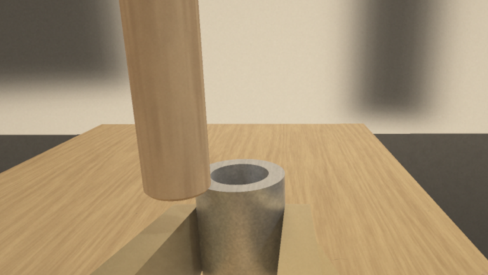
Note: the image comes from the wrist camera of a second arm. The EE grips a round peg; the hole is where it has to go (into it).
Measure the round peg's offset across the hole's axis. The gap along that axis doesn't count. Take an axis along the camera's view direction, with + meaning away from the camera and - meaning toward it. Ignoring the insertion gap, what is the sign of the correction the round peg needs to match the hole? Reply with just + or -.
+

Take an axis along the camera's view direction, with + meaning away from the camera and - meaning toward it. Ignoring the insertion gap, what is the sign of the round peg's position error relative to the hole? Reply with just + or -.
-

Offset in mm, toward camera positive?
10.2 mm

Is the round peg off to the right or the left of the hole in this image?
The left

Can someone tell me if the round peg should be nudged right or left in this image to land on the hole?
It should be nudged right.

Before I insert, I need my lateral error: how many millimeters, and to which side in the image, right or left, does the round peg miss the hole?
10.7 mm, left
